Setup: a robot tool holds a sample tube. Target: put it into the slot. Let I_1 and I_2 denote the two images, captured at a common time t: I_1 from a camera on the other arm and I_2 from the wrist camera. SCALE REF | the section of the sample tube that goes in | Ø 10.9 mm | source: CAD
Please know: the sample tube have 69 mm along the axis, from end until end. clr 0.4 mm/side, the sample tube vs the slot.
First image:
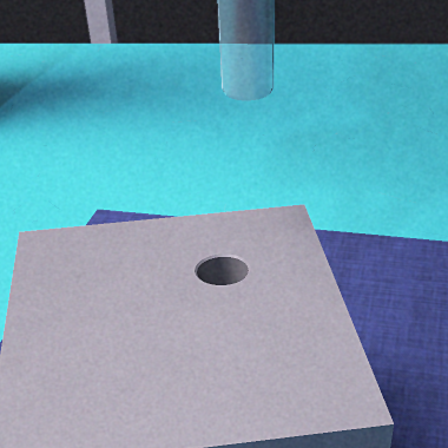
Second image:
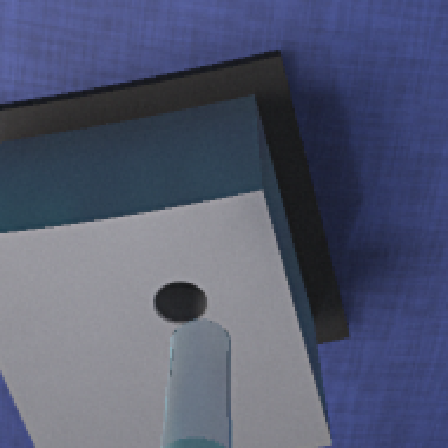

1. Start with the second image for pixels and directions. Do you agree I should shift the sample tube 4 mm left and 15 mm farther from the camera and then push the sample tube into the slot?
Yes. It's already straight, so go ahead.

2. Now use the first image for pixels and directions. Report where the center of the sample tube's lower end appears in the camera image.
(248, 91)

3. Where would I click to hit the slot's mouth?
(222, 269)

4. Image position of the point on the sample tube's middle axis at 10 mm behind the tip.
(246, 41)

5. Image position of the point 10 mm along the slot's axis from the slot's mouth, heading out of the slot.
(220, 230)

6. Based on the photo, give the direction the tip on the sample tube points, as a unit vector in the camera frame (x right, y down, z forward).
[0.03, 0.73, 0.68]

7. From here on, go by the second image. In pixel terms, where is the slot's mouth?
(181, 303)

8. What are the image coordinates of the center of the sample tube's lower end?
(201, 339)

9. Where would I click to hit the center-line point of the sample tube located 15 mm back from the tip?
(199, 388)

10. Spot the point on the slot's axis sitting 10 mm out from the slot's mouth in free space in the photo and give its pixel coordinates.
(179, 328)

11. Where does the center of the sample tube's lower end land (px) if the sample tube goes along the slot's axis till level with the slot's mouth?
(204, 248)

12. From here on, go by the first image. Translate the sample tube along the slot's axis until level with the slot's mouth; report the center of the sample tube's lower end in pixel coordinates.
(251, 234)
